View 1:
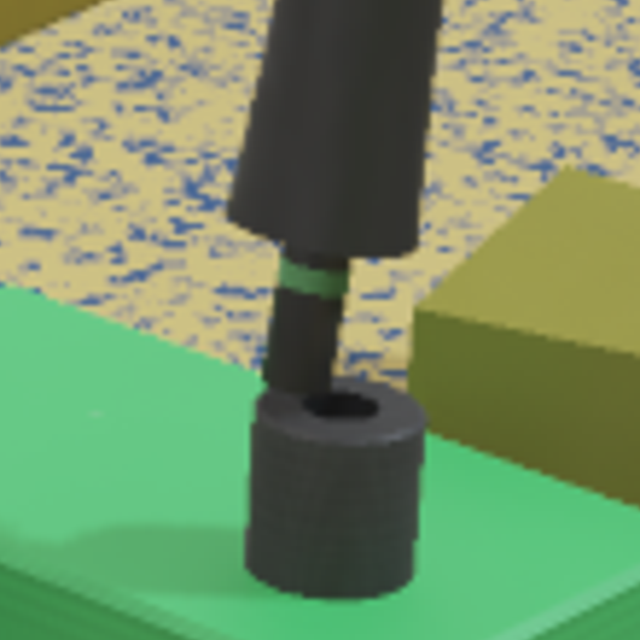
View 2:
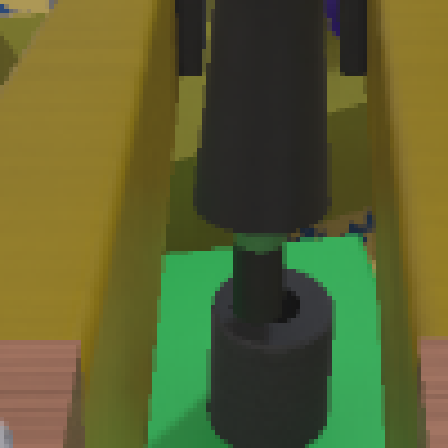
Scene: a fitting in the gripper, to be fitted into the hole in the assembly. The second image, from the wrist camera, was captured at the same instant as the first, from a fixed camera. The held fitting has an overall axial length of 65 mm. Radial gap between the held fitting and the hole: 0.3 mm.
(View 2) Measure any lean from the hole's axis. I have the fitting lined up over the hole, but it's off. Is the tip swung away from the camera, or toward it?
Toward the camera.
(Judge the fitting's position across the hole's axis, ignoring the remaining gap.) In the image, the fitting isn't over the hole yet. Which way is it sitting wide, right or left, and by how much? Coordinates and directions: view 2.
Left, 1.6 mm
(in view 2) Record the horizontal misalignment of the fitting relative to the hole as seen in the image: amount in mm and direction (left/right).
1.6 mm left
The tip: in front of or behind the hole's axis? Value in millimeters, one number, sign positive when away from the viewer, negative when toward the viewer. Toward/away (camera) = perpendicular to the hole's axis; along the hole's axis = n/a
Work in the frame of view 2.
-3.0
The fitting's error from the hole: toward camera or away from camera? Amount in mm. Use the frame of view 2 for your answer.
Toward camera, 3.0 mm.
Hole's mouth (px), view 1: [340, 405]
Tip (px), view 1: [295, 385]
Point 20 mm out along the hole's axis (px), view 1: [359, 134]
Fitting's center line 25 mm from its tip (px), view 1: [353, 36]
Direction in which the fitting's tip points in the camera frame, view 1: [-0.19, 0.90, 0.39]
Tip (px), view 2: [257, 310]
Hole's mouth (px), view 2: [273, 304]
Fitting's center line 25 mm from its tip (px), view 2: [266, 67]
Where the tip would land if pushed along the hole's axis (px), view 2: [256, 324]
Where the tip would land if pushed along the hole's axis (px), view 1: [294, 406]
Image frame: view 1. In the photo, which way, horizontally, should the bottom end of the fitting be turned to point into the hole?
Right
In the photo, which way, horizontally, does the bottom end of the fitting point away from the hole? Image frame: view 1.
Left
